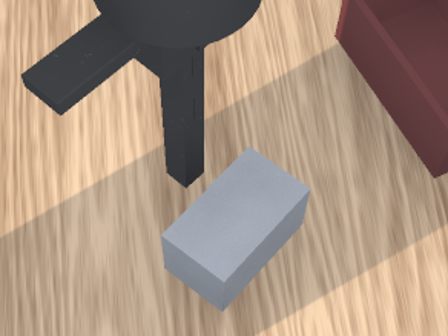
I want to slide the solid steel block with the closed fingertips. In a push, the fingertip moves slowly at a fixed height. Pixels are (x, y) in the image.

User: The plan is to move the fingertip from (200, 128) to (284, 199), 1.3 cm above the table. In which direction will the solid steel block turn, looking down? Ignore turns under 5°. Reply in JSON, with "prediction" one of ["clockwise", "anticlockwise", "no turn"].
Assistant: {"prediction": "clockwise"}
